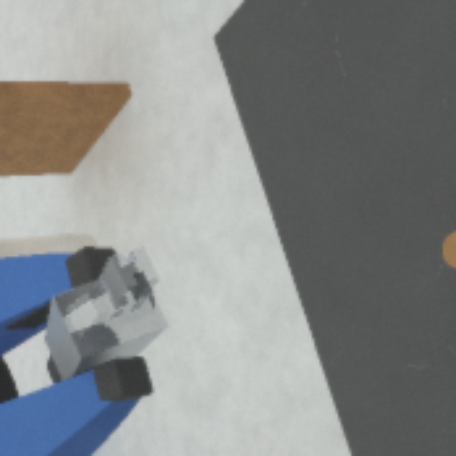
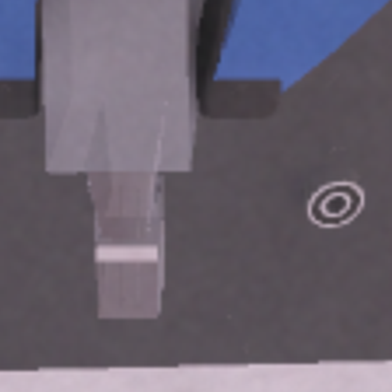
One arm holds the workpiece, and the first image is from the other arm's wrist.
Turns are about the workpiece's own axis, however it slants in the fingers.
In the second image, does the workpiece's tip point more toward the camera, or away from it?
Away
